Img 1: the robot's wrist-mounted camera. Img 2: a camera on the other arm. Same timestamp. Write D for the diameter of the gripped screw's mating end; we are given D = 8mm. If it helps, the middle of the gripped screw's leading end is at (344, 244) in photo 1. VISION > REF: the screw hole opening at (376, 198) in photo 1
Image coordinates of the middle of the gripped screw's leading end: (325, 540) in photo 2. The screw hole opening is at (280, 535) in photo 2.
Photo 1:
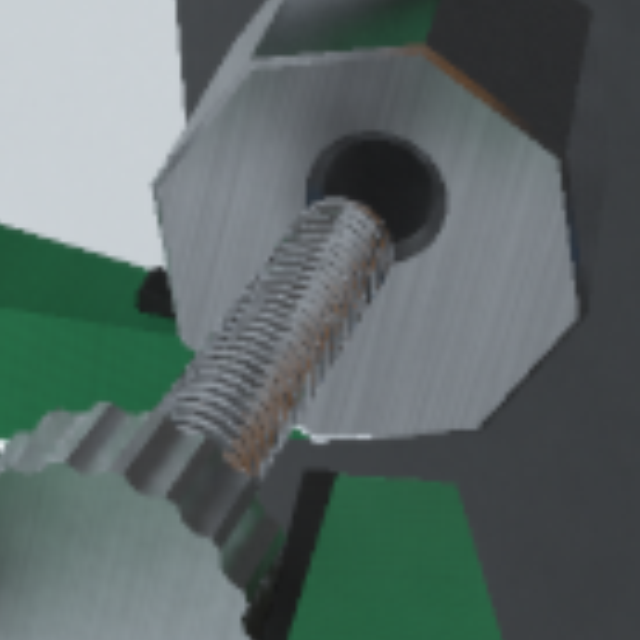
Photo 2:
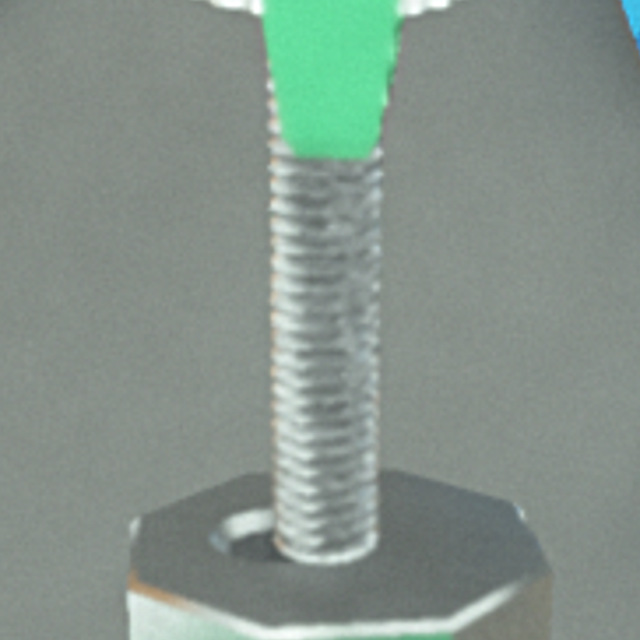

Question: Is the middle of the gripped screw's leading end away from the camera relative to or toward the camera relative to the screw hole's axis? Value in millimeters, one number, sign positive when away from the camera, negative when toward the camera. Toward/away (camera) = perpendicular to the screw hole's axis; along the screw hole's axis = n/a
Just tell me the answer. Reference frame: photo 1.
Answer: +4.1

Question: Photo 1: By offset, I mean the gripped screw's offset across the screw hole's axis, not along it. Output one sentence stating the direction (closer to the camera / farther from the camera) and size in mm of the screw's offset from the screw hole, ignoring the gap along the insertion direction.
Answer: The screw is 4.1 mm farther from the camera.

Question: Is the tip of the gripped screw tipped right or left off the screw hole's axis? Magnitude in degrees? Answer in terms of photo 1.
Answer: 7° right

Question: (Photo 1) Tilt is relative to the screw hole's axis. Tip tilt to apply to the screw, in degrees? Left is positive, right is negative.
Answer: +7°

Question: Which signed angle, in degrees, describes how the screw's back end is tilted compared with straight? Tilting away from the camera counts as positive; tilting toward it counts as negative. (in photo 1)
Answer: +3°

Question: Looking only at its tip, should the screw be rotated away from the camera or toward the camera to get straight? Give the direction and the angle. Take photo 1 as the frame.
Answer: Away from the camera, 3°

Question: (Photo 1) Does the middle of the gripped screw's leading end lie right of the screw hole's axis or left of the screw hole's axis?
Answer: Left

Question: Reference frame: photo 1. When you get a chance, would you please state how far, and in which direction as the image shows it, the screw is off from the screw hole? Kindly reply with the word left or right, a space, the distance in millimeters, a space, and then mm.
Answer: left 1.0 mm
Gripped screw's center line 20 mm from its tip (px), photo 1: (257, 371)
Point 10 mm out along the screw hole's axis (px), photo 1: (354, 257)
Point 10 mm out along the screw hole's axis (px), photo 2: (280, 412)
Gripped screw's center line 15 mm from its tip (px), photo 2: (325, 360)
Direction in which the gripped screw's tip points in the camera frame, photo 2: [-0.05, 0.91, 0.42]
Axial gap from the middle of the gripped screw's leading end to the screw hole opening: 0.6 mm
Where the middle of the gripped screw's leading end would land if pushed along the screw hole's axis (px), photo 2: (325, 547)
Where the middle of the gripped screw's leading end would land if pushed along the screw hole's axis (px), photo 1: (345, 241)
